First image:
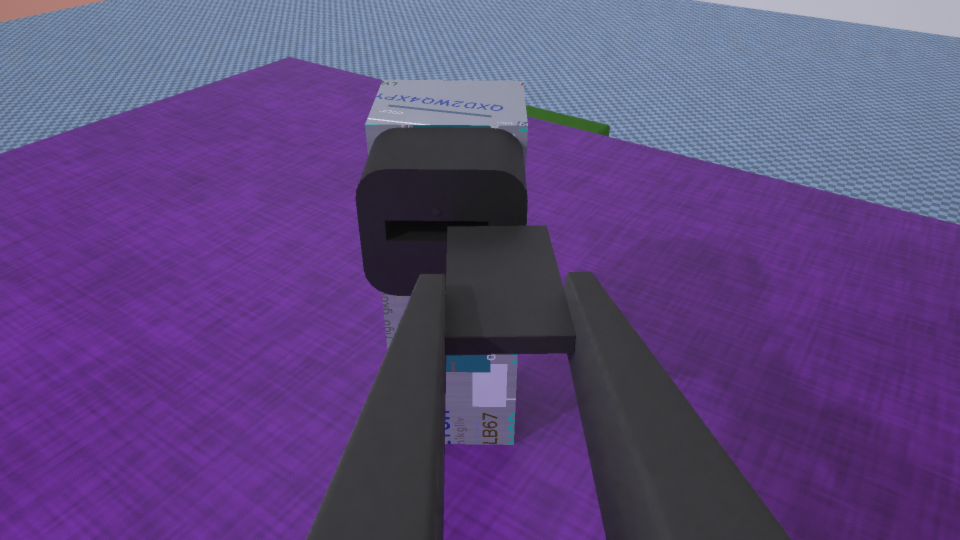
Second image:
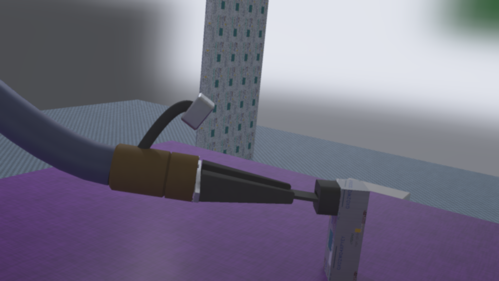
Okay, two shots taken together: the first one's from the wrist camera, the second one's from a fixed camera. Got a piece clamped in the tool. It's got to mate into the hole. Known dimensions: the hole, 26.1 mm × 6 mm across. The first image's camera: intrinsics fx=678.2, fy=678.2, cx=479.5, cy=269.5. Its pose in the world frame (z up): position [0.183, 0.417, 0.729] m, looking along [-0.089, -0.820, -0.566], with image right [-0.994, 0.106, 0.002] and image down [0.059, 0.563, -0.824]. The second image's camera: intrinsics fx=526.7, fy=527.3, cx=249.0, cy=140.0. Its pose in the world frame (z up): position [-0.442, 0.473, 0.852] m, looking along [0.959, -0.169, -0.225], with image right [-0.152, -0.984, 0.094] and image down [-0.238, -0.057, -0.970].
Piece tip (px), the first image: [496, 233]
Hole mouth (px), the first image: [436, 231]
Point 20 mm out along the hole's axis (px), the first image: [431, 276]
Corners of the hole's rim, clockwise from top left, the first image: [384, 220], [488, 221], [488, 241], [386, 240]
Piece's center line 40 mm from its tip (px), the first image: [507, 323]
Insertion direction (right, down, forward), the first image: [0.02, -0.57, 0.82]
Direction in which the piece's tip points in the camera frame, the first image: [-0.03, -0.49, 0.87]
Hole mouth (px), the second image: [316, 194]
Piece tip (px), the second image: [316, 197]
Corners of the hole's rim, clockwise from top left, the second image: [315, 189], [318, 196], [317, 200], [314, 193]
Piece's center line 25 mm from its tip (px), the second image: [296, 194]
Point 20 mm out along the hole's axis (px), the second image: [301, 193]
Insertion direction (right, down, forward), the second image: [1.00, 0.08, 0.05]
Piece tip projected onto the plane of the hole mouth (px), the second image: [318, 197]
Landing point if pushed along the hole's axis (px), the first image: [496, 227]
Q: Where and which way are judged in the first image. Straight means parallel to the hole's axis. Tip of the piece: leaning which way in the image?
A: Left
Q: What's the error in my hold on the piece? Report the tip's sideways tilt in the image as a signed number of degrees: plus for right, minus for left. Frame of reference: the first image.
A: -2°
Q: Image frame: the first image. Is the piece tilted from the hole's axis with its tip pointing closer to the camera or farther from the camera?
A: Farther
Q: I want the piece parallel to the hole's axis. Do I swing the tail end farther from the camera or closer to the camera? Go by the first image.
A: Farther
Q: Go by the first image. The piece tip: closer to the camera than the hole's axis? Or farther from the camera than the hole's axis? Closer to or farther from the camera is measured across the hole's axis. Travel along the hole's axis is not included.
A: Closer
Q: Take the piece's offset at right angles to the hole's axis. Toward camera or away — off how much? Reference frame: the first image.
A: 2 mm toward the camera.
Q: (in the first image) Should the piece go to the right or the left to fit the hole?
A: It should go to the left.
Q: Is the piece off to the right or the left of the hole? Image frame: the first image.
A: It's off to the right.
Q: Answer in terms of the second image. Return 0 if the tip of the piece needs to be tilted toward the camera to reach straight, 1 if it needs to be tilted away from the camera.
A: 0
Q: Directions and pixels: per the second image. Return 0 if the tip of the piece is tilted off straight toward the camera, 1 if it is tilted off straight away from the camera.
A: 1
